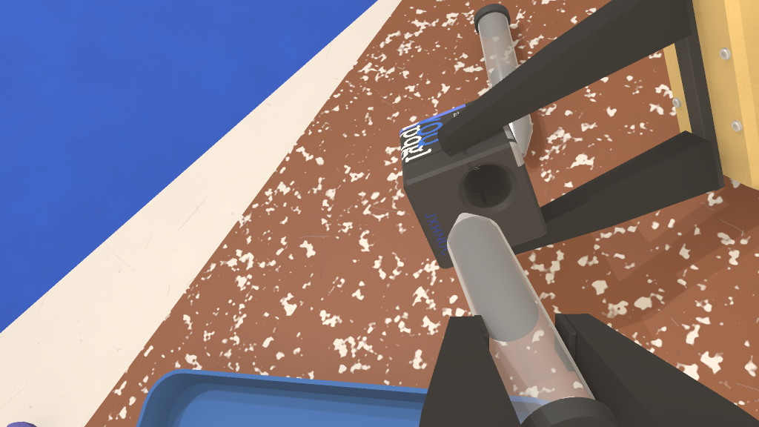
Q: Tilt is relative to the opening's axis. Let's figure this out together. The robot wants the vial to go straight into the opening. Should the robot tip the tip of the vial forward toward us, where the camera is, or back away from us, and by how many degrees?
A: Forward toward us, 2 degrees.
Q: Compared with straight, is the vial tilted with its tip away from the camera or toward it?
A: It's tilted with its tip away from the camera.
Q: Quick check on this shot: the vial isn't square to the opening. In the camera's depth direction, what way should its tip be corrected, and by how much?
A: Toward the camera, 2°
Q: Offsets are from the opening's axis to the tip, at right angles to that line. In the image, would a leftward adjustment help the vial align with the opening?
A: No
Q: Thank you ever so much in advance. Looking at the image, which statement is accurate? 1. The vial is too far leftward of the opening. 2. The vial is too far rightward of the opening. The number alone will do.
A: 1
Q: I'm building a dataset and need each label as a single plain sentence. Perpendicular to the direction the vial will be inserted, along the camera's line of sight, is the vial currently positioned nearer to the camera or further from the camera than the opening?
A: It is positioned nearer to the camera.
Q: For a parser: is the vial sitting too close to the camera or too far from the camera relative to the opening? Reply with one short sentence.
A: It is too close to the camera.
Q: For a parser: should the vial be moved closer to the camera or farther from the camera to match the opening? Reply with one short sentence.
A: It should be moved farther from the camera.
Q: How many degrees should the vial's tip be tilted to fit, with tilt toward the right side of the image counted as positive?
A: 6°
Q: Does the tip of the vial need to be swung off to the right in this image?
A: Yes.
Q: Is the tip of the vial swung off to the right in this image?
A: No.
